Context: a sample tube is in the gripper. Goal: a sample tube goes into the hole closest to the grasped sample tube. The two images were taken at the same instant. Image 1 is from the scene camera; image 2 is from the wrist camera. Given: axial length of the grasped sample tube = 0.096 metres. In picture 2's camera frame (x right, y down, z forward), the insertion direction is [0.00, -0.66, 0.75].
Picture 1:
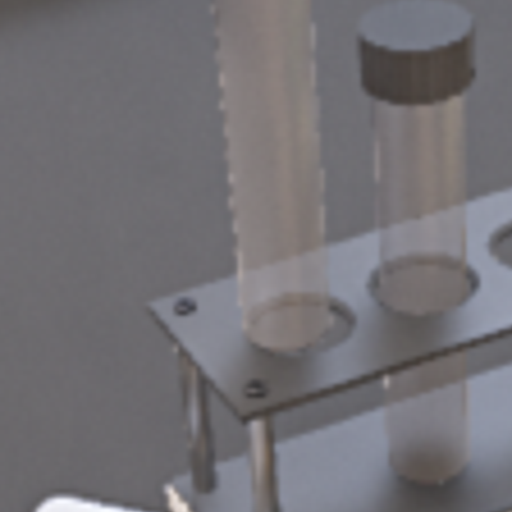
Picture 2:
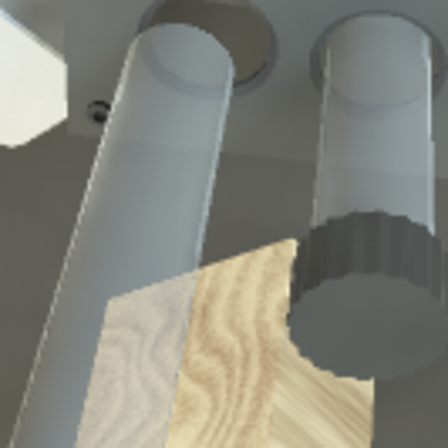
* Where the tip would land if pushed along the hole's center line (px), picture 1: (287, 336)
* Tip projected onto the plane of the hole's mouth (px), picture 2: (183, 57)
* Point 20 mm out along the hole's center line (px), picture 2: (189, 129)
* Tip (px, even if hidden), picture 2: (181, 63)
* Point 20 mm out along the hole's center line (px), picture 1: (292, 230)
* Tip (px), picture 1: (287, 329)
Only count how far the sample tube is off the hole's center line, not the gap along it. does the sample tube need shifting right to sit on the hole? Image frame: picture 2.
yes
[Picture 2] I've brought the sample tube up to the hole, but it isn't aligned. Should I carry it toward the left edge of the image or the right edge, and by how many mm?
The right edge, 3.3 mm
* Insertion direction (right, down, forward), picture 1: [0.07, 0.75, 0.66]
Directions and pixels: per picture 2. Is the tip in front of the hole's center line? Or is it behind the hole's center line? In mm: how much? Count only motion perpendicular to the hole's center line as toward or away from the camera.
3.4 mm behind
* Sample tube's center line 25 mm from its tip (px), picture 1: (278, 211)
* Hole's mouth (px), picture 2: (207, 45)
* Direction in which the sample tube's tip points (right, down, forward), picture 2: [0.00, -0.66, 0.75]
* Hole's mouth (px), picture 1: (298, 323)
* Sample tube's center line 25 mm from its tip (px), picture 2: (155, 172)
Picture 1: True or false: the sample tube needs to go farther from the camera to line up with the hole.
True
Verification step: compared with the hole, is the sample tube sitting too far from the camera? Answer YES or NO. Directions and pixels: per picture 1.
NO
